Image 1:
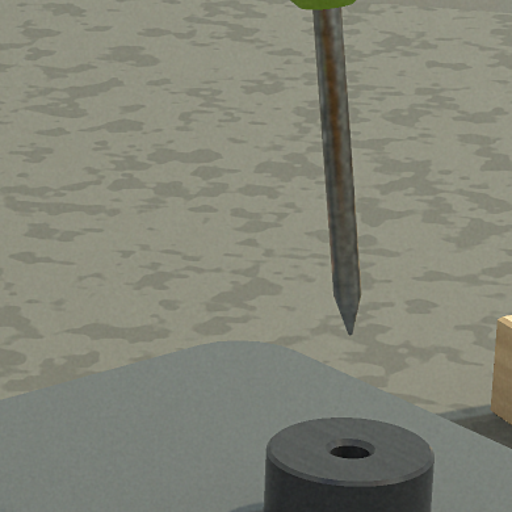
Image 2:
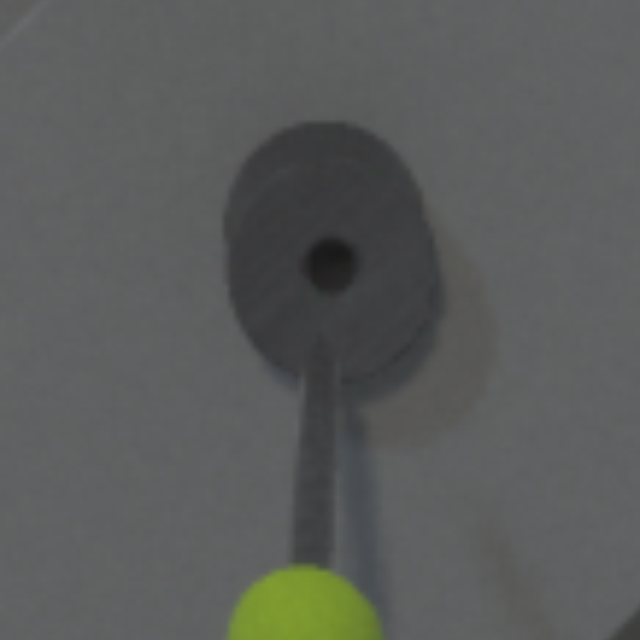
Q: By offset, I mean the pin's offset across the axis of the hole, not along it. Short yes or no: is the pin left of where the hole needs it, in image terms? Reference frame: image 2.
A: Yes

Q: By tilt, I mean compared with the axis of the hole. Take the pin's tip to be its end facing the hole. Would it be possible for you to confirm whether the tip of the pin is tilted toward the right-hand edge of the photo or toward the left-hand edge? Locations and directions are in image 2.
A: It is tilted toward the right-hand edge.

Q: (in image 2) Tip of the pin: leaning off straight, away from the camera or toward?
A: Toward
